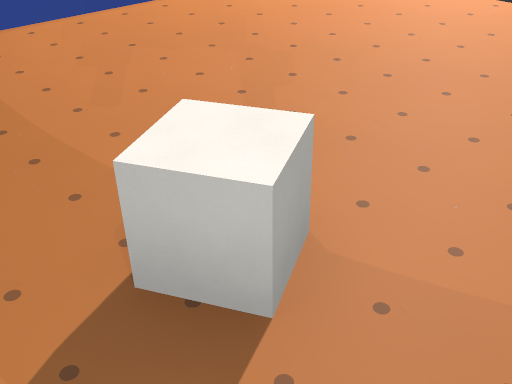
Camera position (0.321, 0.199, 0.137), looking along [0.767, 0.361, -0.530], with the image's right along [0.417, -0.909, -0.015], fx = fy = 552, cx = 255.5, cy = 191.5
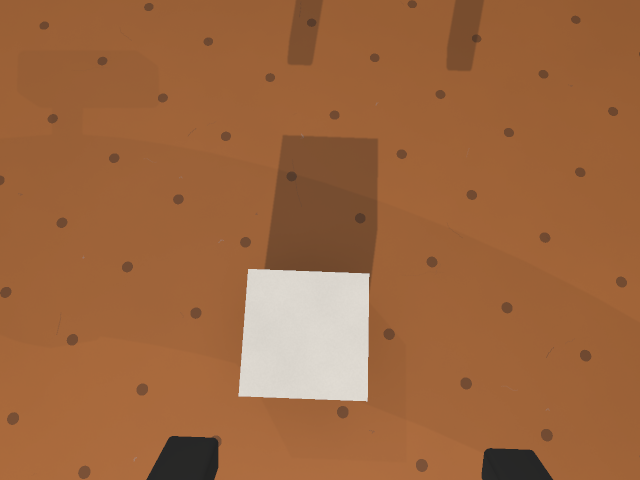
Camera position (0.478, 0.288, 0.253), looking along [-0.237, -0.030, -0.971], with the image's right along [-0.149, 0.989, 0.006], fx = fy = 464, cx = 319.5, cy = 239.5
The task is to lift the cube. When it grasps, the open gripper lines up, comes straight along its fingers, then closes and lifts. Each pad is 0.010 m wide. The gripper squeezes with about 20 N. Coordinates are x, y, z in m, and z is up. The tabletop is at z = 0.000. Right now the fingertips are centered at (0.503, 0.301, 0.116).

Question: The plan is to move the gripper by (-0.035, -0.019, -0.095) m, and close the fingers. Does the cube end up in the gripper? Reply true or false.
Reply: true

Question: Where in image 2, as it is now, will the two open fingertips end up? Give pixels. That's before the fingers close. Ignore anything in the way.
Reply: (234, 329) and (379, 334)

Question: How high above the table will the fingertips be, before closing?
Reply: 0.022 m
